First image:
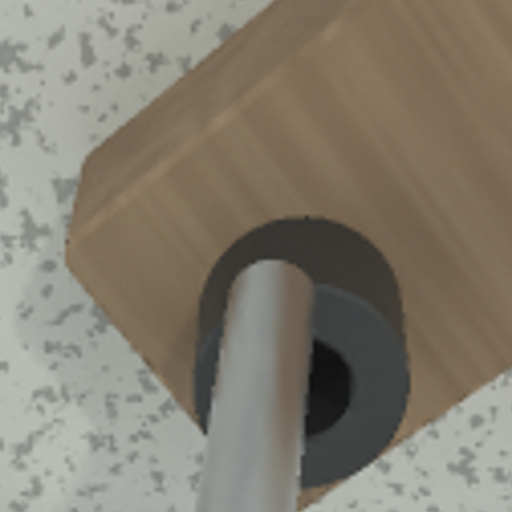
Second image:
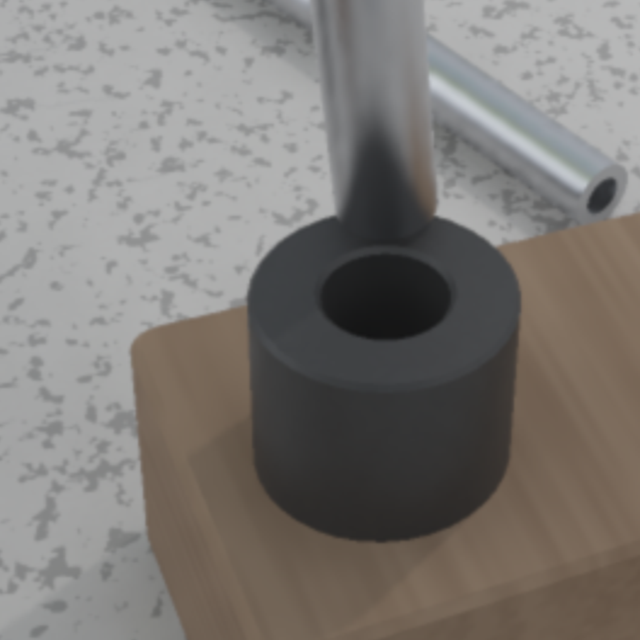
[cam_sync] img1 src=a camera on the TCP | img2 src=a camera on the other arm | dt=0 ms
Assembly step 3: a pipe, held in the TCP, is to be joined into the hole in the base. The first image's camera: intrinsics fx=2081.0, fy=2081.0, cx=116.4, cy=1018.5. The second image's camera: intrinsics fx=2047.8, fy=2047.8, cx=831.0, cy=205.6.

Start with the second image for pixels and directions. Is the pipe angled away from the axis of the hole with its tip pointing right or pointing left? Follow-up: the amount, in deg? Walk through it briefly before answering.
Tip at (386, 204)
10 mm back along its center line: (377, 104)
If it were straight, that would be at (388, 98)
The difference has a component of 11.3 px left
At about 14.2 px/mm, that's 11.3 / 14.2 = 0.8 mm
Its back end leans asin(0.8 / 10) = 5° that way, so its tip points right
Final answer: right, 5°

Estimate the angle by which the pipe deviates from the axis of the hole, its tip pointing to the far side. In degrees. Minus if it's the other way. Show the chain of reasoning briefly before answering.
Tip at (386, 204)
10 mm back along its center line: (377, 104)
If it were straight, that would be at (388, 98)
The difference has a component of 5.6 px to the near side
At about 8.47 px/mm, that's 5.6 / 8.47 = 0.7 mm
Its back end leans asin(0.7 / 10) = 4° that way, so its tip points to the far side
Final answer: 4

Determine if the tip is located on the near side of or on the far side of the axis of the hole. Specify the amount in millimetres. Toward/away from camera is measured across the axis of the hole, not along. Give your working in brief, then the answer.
The second image: tip at (386, 204), hole at (386, 292)
The first image: tip at (272, 301), hole at (300, 391)
Let g be the gap along the axis, d the offset away from the second image's camera, and s the offset to the right in the second image
s ≈ -0.1 mm
In the second image it looks 6.6 mm out along the axis: 0.73 g + 0.68 d = 6.6
In the first image it looks -7.6 mm out along the axis: 0.41 g - 0.88 d - 0.23 s = -7.6
Solving: g = 0.7 mm, d = 9.0 mm
Final answer: far side, 9.0 mm
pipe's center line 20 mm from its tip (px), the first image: (256, 421)
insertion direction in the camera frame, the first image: [0.06, -0.66, 0.75]
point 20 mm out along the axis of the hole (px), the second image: (390, 70)
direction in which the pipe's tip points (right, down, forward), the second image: [-0.08, 0.72, 0.69]
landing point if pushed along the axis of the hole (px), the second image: (386, 211)
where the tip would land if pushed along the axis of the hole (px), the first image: (272, 298)

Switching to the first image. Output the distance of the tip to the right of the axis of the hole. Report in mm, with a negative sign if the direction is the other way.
-2.5

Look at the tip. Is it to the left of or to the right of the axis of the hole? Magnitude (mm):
left, 2.5 mm
